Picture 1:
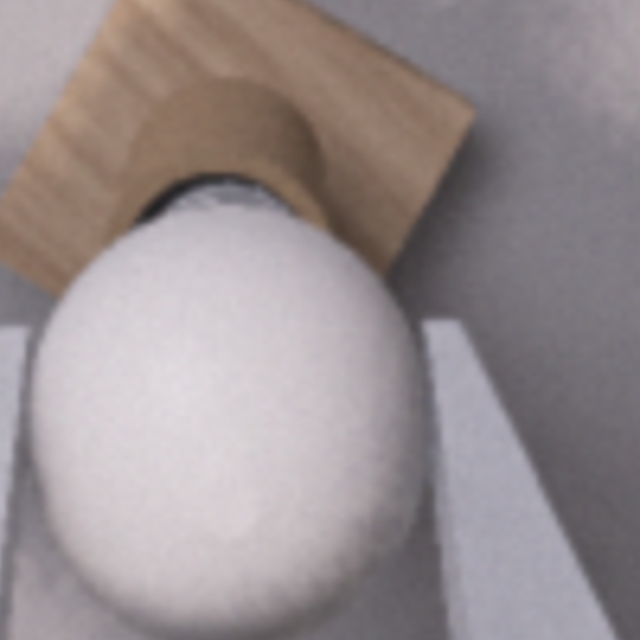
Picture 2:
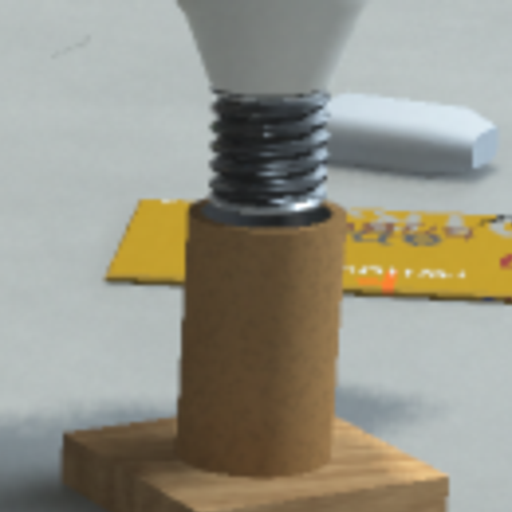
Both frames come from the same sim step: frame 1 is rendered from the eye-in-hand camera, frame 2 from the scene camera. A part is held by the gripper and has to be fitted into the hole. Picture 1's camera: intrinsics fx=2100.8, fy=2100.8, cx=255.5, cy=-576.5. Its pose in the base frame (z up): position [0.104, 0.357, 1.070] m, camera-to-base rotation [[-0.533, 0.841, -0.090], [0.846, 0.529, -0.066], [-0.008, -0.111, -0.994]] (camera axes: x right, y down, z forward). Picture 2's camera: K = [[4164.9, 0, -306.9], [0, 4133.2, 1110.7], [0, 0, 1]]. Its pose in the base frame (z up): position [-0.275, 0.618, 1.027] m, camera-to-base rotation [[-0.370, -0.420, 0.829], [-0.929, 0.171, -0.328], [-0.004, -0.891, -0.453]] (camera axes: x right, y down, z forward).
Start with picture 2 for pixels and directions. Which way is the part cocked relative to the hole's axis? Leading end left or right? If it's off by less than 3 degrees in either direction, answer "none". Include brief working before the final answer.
Leading end at (267, 201)
20 mm back along its center line: (272, 29)
If it were straight, that would be at (277, 28)
The difference has a component of 5.0 px left
At about 8.85 px/mm, that's 5.0 / 8.85 = 0.6 mm
Its rear end leans asin(0.6 / 20) = 2° that way, so its leading end points right
Final answer: none
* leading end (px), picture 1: (226, 273)
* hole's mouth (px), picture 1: (217, 272)
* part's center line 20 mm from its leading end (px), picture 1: (227, 365)
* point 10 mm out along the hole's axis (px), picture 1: (214, 312)
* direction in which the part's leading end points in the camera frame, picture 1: [-0.02, 0.09, 1.00]
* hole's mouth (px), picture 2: (267, 211)
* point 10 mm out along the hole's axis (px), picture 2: (272, 126)
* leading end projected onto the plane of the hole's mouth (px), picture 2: (266, 213)
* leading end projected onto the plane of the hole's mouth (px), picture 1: (227, 268)
